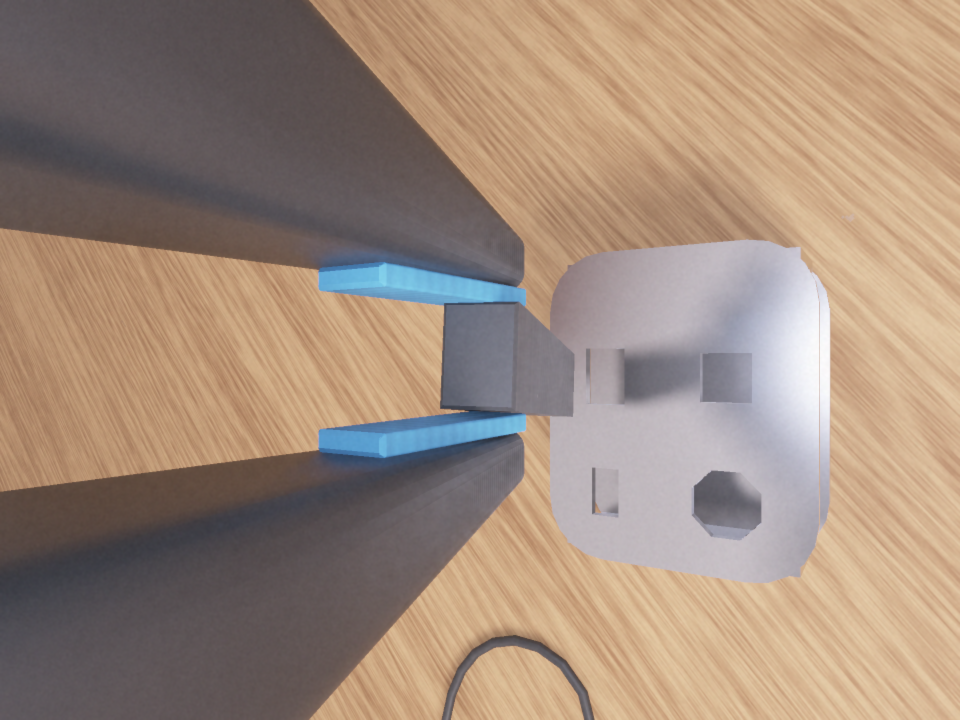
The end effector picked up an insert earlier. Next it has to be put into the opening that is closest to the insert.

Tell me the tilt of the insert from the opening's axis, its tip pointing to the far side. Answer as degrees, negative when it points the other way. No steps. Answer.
+17.8
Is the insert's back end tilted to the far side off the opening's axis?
no
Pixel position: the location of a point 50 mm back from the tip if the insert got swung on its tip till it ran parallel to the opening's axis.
(399, 396)
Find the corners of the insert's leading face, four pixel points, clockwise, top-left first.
(533, 356), (572, 356), (571, 414), (531, 413)
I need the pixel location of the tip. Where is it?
(551, 385)
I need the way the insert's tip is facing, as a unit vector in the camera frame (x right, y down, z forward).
[0.24, 0.09, 0.97]
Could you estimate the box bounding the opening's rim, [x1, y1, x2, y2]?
[586, 348, 624, 405]
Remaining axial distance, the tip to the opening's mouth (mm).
22 mm
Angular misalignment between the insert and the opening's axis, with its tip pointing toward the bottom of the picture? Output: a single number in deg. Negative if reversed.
+3.9
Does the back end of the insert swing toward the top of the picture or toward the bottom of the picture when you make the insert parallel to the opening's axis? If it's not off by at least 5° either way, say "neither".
neither
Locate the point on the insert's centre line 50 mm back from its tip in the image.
(500, 364)
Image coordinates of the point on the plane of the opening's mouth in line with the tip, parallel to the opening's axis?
(592, 382)
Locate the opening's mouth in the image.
(605, 376)
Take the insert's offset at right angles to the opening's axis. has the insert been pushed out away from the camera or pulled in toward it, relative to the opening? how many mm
pushed out away from the camera, 3 mm
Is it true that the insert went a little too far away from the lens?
Yes
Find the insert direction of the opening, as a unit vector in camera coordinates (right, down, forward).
[0.52, 0.00, 0.85]
